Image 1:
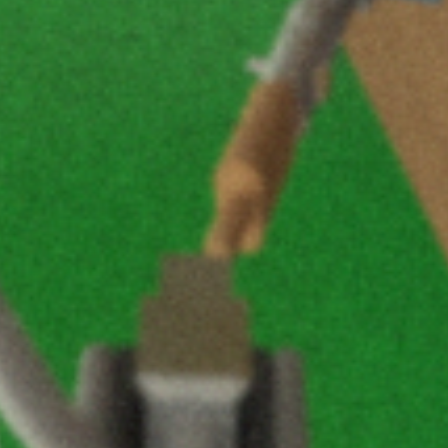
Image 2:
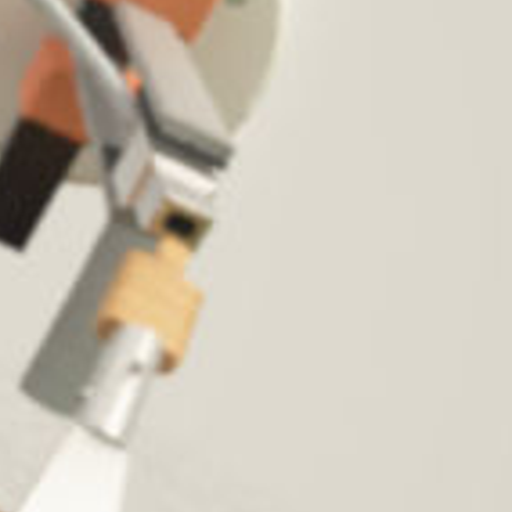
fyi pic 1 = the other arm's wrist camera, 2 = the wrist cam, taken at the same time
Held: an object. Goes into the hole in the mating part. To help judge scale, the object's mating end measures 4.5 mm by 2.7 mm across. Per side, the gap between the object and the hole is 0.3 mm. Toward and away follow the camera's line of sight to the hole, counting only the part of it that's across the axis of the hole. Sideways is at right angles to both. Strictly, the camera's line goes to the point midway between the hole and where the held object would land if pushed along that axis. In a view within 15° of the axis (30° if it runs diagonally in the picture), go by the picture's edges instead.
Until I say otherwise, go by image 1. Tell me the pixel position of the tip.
[217, 259]
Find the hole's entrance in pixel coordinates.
[195, 290]
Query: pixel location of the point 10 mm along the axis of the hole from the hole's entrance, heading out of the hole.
[197, 237]
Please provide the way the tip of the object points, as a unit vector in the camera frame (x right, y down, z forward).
[-0.34, 0.55, -0.76]
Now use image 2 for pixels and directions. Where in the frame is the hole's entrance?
[180, 225]
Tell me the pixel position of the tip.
[174, 249]
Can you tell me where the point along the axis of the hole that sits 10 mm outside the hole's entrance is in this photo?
[191, 255]
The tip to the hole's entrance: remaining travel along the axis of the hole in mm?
4.7 mm
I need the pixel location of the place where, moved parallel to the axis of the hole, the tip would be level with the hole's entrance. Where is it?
[169, 235]
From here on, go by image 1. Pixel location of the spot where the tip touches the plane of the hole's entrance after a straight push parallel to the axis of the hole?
[216, 285]
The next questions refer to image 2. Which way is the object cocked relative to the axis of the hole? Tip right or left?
right
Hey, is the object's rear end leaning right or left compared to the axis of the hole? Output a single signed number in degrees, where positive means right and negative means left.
-22
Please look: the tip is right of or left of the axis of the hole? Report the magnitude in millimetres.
left, 1.9 mm
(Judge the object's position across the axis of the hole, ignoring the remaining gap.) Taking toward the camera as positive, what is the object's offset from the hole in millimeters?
-0.9 mm
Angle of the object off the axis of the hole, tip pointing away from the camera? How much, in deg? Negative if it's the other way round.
-1
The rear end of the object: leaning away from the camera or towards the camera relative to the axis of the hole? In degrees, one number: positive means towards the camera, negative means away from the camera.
-1
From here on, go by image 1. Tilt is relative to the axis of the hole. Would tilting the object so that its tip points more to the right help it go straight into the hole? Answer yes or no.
yes
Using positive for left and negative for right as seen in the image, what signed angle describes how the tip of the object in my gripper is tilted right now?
17°
